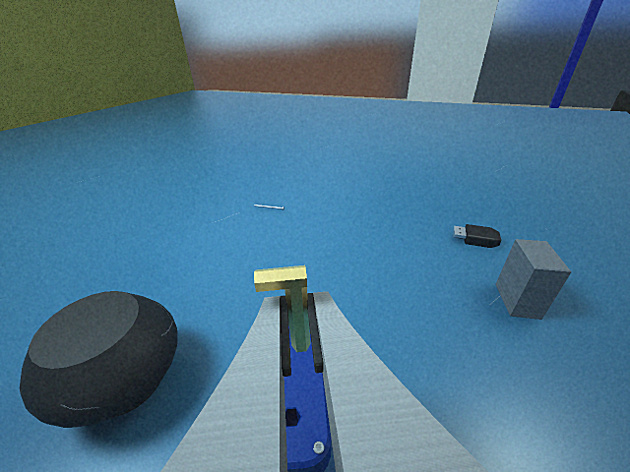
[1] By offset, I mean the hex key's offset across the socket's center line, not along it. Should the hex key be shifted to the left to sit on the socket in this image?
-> Yes

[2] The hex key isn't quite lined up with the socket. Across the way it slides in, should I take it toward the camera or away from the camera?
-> toward

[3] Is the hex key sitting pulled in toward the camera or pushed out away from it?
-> Pushed out away from the camera, 8 mm.

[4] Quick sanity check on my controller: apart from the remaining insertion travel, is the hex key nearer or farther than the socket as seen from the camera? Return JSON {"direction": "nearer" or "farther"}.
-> {"direction": "farther"}
